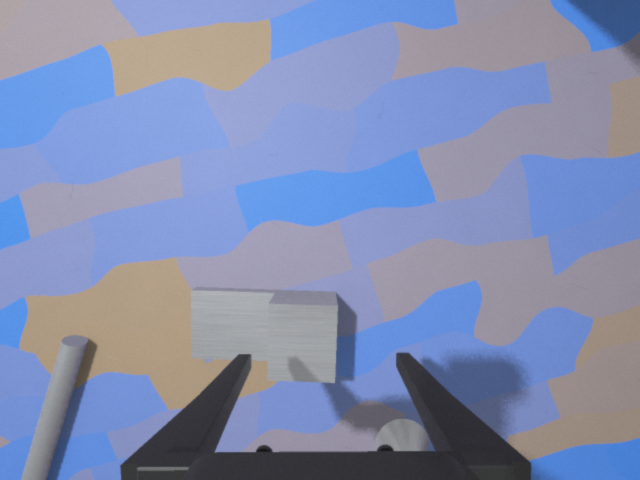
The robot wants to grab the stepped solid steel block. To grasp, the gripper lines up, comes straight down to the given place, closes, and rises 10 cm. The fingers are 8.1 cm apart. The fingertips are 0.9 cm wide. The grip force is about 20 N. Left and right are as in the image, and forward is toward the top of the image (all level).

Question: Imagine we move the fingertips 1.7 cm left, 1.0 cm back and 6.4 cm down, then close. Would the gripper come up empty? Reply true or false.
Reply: false
